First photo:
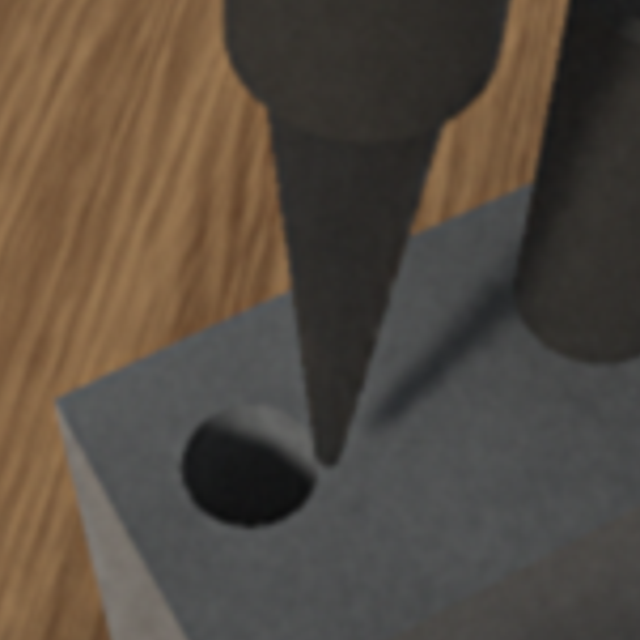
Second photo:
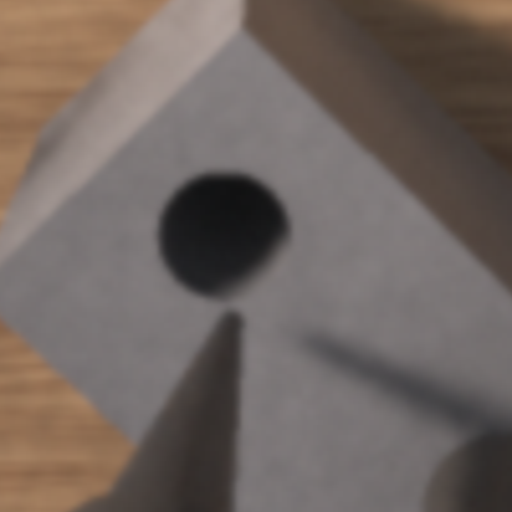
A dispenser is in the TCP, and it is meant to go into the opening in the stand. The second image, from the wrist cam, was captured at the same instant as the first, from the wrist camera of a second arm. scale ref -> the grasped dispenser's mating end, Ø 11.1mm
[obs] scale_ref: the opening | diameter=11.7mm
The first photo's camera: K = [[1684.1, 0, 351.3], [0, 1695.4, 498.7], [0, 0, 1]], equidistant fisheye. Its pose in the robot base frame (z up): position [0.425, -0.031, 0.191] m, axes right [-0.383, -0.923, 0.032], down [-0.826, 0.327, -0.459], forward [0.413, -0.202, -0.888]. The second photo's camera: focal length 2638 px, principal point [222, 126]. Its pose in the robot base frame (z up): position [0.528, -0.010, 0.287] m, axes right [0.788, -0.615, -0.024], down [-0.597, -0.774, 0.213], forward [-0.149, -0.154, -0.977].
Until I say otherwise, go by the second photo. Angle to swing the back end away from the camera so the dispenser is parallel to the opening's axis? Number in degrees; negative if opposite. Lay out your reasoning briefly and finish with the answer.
Tip at [231, 321]
30 mm back along its center line: [190, 451]
If it were straight, that would be at [223, 437]
The difference has a component of 16.6 px away from the camera
At about 12.85 px/mm, that's 16.6 / 12.85 = 1.3 mm
Its back end leans asin(1.3 / 30) = 2° that way, so its tip points towards the camera
Answer: -2
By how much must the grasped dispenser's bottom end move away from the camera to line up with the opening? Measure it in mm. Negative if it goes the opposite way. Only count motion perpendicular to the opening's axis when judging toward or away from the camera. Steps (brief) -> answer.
The second photo: tip at [231, 321], opening at [224, 236]
The first photo: tip at [328, 454], opening at [250, 465]
Let g be the gap along the axis, d the offset away from the second photo's camera, and s the offset to the right in the second photo
s ≈ 1.2 mm
In the second photo it looks 7.2 mm out along the axis: 0.25 g + 0.97 d - 0.01 s = 7.2
In the first photo it looks 0.6 mm out along the axis: 0.48 g - 0.35 d + 0.8 s = 0.6
Solving: g = 3.9 mm, d = 6.4 mm
Answer: -6.4
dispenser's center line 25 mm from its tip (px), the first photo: [340, 305]
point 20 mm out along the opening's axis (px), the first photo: [244, 334]
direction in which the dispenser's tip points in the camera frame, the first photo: [-0.05, 0.38, 0.92]
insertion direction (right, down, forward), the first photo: [-0.03, 0.46, 0.89]
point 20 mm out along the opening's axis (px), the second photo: [218, 300]
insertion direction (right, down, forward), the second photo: [0.02, -0.21, 0.98]
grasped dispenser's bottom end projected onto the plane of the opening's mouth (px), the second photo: [232, 308]
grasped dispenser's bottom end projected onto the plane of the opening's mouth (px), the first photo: [327, 477]
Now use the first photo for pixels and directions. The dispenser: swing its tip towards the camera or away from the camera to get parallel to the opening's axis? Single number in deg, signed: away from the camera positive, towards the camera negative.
-5
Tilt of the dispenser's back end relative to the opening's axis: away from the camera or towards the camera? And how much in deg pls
5 degrees towards
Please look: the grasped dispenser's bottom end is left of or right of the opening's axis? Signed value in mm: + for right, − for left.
6.4
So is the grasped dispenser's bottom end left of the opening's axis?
no
